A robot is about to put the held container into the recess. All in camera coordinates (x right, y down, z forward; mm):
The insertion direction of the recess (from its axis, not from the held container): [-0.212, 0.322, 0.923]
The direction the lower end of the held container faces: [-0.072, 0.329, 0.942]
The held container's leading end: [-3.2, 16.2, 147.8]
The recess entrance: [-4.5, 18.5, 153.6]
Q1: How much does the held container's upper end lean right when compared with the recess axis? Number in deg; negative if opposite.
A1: -8

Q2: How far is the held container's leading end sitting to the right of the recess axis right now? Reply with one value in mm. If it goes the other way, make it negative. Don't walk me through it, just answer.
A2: 0

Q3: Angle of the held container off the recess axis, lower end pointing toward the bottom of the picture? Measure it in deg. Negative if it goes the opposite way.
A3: 0
